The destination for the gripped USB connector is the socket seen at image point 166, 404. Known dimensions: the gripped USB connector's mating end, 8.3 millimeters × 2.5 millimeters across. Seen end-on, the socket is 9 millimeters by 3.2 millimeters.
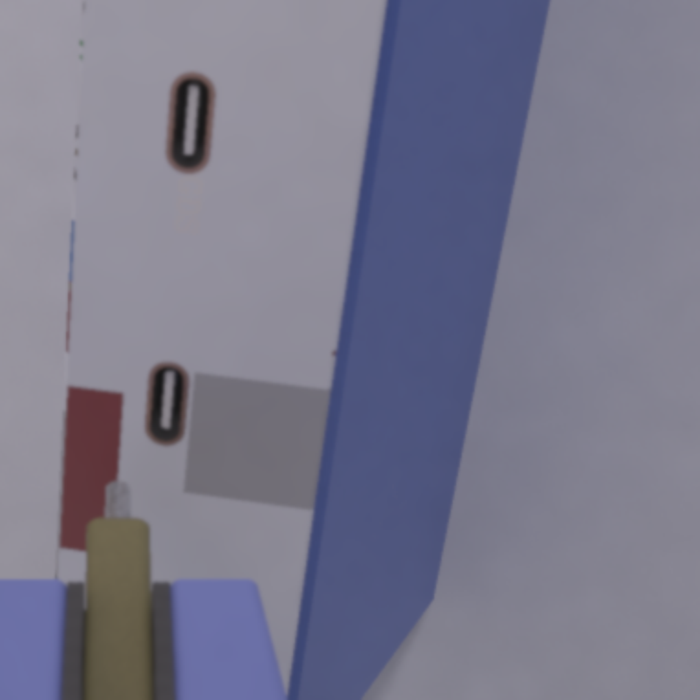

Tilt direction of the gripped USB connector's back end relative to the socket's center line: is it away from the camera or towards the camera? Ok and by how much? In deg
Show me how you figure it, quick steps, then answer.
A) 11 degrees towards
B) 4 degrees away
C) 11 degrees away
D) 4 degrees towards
If it were straight, the gripped USB connector would be seen about 38° from end-on
It's seen about 49° from end-on
Its back end leans 49 - 38 = 11° away from the camera, so its leading end points towards the camera
Answer: C
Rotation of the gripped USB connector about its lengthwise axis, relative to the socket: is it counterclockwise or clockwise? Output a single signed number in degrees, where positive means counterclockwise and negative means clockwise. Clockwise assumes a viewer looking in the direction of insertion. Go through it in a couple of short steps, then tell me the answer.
Across its leading end, its midline runs from (106, 507) to (130, 507)
Matched to the socket, that would run from (106, 506) to (130, 507)
So it's rolled about 2° counterclockwise
Answer: 2
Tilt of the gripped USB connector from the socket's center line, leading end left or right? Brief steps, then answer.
Leading end at (118, 507)
20 mm back along its center line: (118, 678)
If it were straight, that would be at (84, 643)
The difference has a component of 41.5 px right
At about 11.21 px/mm, that's 41.5 / 11.21 = 3.7 mm
Its back end leans asin(3.7 / 20) = 11° that way, so its leading end points left
Answer: Left
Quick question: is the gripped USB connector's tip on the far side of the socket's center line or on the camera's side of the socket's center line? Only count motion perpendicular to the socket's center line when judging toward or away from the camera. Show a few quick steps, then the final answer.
Leading end at (118, 507), socket at (166, 404)
Gap along the axis ≈ 3.6 mm
Pushed straight in, it lands at (123, 486)
Its miss has a component of 89.8 px away from the camera
Scale that way ≈ 8.1 px/mm
Offset = 89.8 / 8.1 = 11.1 mm
Answer: Far side
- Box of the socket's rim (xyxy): [149, 366, 184, 441]
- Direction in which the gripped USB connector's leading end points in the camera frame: [0.00, -0.59, 0.81]
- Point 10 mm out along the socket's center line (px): (154, 461)
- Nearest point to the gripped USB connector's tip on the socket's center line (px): (162, 423)
